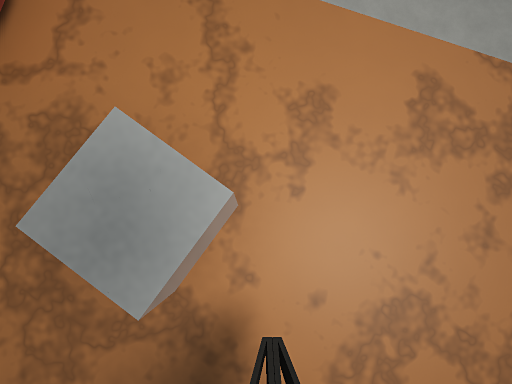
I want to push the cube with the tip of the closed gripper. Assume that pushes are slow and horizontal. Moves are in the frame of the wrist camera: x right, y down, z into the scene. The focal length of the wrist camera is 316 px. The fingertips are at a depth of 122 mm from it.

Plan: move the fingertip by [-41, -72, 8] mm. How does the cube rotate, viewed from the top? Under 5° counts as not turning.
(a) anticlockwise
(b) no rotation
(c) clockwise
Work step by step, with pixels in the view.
The push goes from [271, 343] to [170, 161].
In the view, it goes mostly up.
The center of mass is at [149, 213]. Projected to the push's height, it's at [138, 211].
The push's line passes right of the center of mass.
Pushing up, right of the center of mass, turns it counterclockwise.
Answer: a

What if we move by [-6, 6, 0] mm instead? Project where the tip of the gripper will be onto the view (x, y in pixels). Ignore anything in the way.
[256, 360]

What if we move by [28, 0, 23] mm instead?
[329, 319]

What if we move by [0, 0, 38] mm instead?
[267, 307]
